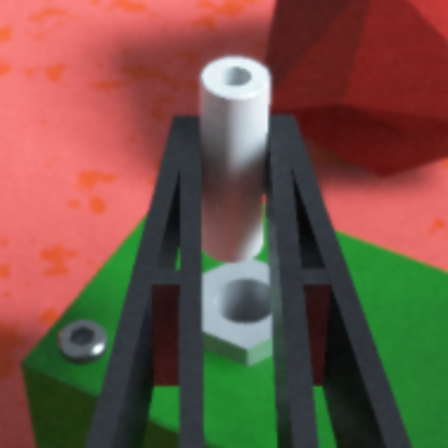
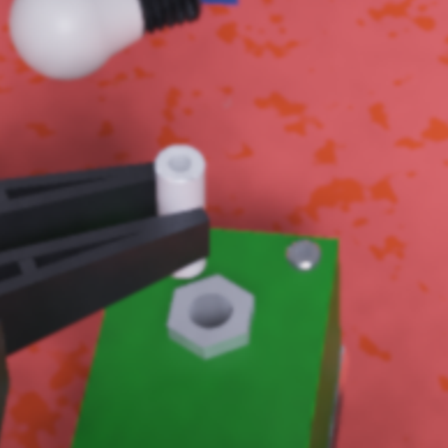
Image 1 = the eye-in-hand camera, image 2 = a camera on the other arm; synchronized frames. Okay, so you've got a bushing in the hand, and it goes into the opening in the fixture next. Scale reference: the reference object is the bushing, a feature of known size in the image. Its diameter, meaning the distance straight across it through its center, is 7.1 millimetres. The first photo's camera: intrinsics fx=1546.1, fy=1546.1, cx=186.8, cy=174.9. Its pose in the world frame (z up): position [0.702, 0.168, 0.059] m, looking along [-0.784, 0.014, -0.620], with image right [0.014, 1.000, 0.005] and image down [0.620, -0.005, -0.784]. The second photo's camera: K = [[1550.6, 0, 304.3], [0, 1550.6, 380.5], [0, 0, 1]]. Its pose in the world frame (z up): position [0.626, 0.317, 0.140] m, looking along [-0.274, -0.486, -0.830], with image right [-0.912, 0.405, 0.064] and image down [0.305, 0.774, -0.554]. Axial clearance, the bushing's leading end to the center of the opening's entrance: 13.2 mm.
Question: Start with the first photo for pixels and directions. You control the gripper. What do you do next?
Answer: Tilt the bushing's back end 2.5 degrees to the left and 3.5 degrees toward the viewer, pivoting on its leading end. Shift the bushing 1.5 mm to the right and 2.9 mm away from the viewer. Then guide it straight in.

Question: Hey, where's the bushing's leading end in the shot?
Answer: (231, 241)

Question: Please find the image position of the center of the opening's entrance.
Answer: (245, 300)

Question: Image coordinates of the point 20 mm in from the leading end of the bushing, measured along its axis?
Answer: (234, 98)

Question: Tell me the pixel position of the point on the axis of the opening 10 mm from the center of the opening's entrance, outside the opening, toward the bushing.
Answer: (244, 242)

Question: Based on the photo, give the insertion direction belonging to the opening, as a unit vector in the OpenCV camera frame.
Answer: [0.04, 0.73, 0.68]

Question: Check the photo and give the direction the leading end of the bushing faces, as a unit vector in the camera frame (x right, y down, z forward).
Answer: [0.00, 0.77, 0.64]

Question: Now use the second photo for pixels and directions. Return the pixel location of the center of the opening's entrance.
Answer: (210, 310)

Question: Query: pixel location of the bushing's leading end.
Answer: (183, 259)

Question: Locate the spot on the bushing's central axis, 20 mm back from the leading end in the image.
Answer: (180, 176)

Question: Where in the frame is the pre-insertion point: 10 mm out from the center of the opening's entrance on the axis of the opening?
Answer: (205, 273)

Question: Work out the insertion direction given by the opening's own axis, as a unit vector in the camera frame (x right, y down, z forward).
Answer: [0.03, 0.57, 0.82]

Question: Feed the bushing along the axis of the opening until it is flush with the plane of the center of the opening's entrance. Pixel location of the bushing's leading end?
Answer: (190, 310)

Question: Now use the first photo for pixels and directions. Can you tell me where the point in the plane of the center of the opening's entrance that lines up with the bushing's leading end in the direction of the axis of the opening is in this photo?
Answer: (233, 319)

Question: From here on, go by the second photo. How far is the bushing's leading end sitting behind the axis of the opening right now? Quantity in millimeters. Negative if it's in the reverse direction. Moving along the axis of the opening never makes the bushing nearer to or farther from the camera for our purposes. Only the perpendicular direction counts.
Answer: 0.7
